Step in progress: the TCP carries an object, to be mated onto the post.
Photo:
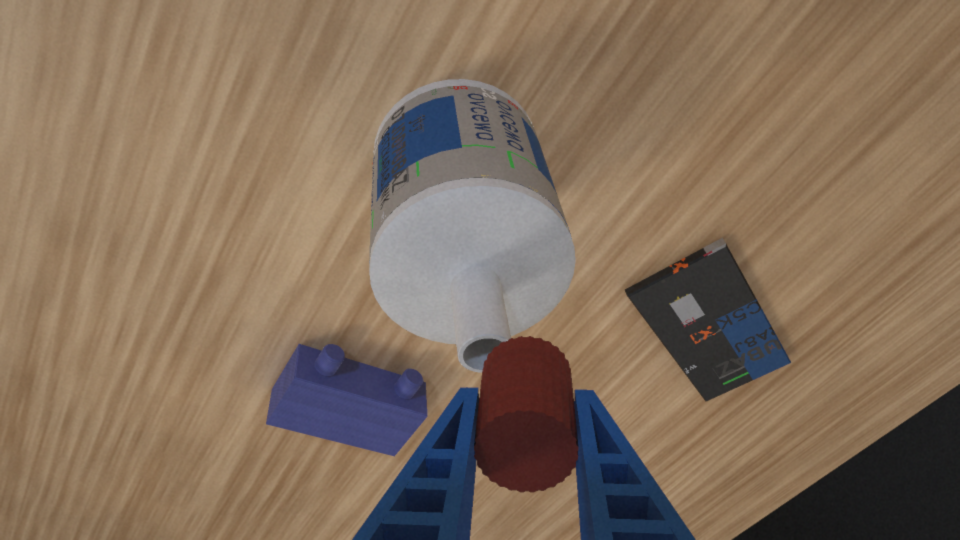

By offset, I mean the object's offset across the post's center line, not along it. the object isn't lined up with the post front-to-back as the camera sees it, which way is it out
forward, toward the camera

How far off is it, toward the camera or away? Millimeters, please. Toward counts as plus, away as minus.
+3.3 mm

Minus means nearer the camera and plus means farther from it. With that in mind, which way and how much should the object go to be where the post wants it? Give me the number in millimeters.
+3.3 mm

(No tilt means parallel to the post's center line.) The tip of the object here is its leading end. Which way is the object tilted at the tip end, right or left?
Right

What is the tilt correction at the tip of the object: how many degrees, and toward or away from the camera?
16.0° toward the camera

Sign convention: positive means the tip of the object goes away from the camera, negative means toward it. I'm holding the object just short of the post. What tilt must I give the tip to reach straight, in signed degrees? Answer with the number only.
-16.0

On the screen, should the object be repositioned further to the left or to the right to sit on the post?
It should be repositioned further to the left.

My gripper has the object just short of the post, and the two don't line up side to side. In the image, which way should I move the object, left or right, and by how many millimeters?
Left, 6.7 mm

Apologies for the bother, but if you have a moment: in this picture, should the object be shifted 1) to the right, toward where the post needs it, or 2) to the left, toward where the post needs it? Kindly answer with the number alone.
2
